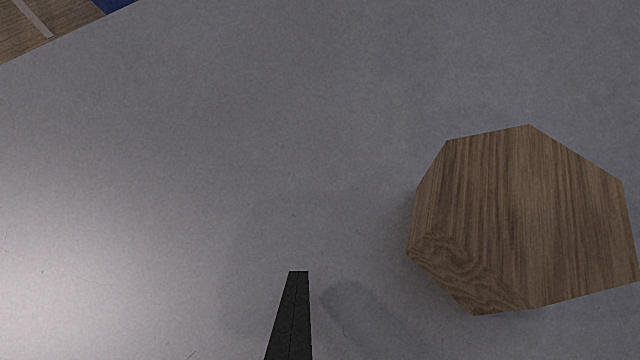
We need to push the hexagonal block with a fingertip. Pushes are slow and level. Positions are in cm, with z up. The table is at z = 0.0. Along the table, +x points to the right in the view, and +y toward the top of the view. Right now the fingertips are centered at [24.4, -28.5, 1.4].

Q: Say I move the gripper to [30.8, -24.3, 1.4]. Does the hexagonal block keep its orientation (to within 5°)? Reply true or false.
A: false
